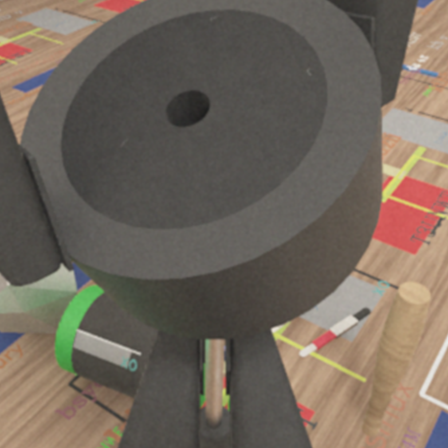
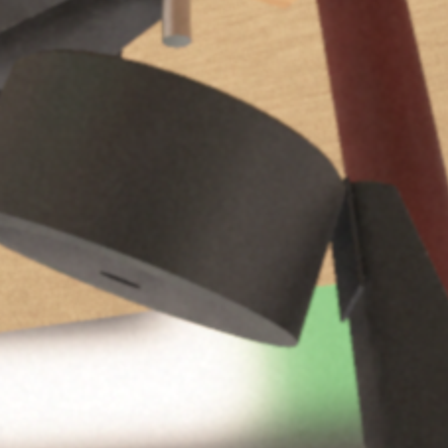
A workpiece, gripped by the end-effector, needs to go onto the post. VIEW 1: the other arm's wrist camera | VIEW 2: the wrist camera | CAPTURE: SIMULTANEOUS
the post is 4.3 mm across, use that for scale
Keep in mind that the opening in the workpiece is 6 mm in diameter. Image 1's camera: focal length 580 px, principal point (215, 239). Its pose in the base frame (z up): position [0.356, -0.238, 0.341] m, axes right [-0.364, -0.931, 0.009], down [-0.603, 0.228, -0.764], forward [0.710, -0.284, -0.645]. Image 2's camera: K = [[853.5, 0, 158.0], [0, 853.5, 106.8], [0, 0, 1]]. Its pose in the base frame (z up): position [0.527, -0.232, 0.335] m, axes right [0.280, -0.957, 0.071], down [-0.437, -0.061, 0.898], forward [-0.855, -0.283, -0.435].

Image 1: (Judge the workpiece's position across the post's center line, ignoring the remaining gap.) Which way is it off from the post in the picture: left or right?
Right

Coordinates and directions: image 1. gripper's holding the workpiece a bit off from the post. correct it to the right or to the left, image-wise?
to the left

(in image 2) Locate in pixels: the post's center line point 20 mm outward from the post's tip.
(177, 178)

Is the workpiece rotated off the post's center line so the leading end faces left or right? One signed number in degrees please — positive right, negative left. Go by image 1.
15

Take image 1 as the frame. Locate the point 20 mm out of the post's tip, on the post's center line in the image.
(216, 152)

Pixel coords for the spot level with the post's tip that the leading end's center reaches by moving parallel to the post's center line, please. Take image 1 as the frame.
(224, 250)

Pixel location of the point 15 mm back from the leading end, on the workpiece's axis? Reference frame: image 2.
(137, 235)

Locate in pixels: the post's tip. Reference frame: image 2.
(176, 41)

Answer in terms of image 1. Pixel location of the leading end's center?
(226, 196)

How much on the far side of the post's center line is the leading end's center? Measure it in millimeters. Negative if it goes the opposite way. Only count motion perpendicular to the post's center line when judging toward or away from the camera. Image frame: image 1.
-2

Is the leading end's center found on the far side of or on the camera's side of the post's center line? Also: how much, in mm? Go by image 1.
2 mm to the camera's side

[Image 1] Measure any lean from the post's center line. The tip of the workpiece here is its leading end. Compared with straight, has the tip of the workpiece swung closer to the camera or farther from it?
farther

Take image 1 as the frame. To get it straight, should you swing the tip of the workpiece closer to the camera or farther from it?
closer

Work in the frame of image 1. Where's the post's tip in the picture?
(215, 241)

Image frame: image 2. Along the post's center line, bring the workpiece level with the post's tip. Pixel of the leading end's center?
(175, 49)

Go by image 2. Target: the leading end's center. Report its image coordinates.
(176, 134)
